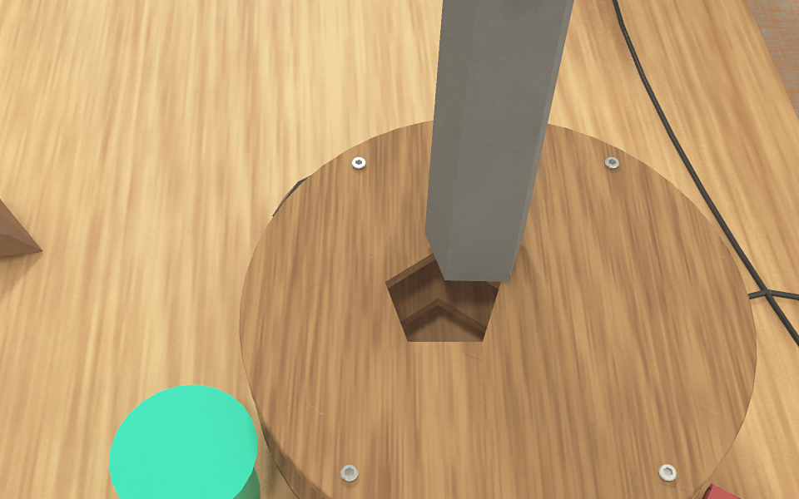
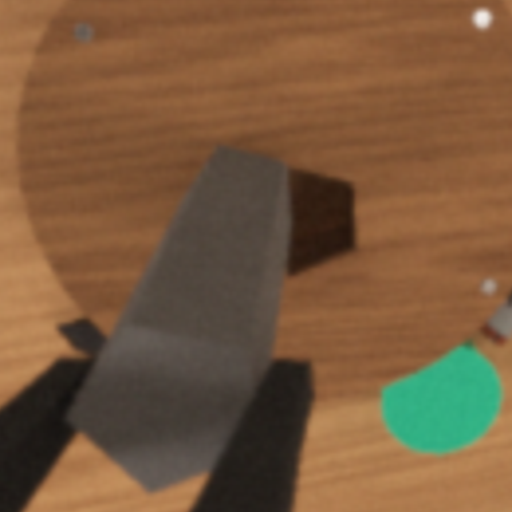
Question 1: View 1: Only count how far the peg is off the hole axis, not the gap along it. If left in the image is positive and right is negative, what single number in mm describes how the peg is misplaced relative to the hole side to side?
-7.5 mm
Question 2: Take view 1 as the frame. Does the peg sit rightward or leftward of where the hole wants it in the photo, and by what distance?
Rightward, 7.5 mm
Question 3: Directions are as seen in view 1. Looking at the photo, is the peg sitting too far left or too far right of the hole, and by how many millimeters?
Too far right, 7.5 mm
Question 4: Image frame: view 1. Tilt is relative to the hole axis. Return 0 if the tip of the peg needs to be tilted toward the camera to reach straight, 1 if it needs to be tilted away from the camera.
1
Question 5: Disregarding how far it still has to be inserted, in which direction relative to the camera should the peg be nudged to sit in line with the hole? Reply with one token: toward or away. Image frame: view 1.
toward
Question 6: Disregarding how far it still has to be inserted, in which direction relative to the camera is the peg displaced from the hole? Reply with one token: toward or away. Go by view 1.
away
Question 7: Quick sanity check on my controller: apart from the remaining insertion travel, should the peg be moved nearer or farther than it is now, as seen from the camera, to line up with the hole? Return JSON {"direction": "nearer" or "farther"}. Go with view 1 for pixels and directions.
{"direction": "nearer"}
